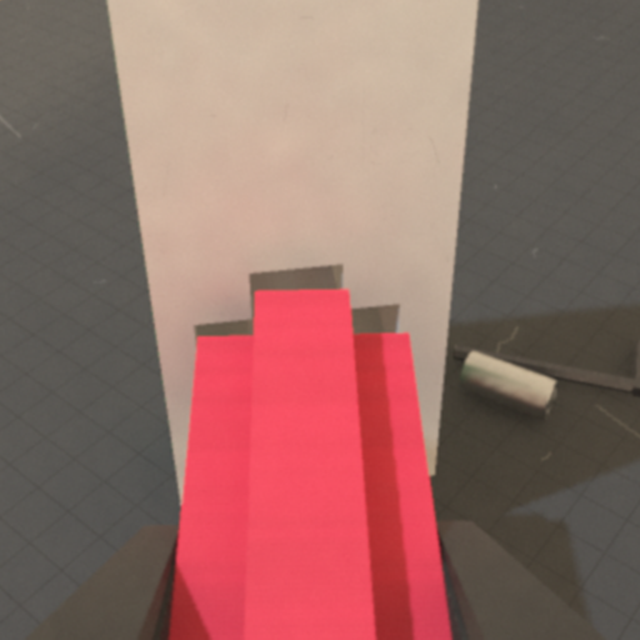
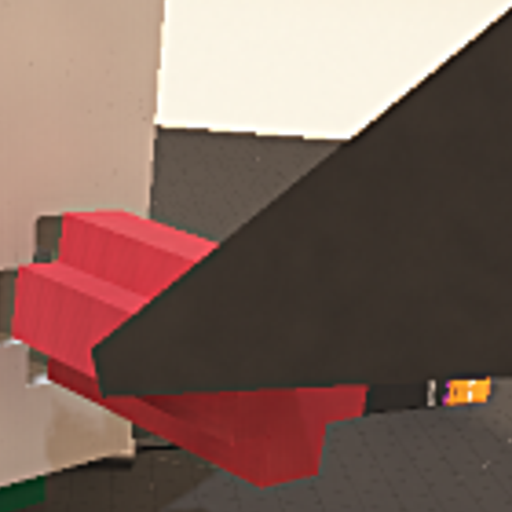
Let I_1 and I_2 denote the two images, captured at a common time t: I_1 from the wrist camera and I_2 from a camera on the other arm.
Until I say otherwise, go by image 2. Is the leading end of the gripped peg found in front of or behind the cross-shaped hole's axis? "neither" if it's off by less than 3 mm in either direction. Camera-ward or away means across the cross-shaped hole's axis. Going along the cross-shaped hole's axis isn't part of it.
neither
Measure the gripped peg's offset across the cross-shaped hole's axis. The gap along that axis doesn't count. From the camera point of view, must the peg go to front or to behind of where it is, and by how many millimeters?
To behind, 0.6 mm
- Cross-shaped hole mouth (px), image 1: (298, 348)
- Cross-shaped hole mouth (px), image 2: (58, 299)
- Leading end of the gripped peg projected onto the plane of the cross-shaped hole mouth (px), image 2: (58, 287)
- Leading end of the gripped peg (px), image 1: (303, 365)
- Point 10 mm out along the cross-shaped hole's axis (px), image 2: (100, 311)
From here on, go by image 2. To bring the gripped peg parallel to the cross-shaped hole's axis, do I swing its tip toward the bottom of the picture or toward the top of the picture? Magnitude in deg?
Down, 5°
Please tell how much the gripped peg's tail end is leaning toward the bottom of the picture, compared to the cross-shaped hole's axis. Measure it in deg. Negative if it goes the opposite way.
5
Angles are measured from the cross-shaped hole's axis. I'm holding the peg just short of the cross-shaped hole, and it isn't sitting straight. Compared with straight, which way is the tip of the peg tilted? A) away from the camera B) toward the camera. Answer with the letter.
A
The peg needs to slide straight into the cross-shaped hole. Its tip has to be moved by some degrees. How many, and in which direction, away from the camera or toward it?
6 degrees, toward the camera.
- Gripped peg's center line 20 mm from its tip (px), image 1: (306, 484)
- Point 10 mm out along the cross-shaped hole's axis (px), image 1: (308, 397)
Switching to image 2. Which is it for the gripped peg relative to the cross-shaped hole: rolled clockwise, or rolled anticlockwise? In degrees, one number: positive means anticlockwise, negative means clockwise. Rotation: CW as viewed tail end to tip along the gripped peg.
0
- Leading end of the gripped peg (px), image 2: (83, 294)
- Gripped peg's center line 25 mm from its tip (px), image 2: (182, 337)
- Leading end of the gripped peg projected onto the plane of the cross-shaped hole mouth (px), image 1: (298, 337)
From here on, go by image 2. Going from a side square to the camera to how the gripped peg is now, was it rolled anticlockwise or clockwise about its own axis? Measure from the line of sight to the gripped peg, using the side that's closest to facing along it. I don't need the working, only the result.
Anticlockwise
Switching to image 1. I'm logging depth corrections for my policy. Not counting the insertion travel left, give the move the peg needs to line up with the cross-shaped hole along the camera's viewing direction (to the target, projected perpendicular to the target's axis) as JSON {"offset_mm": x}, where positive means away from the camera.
{"offset_mm": 2.1}
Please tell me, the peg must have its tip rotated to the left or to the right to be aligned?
To the left.
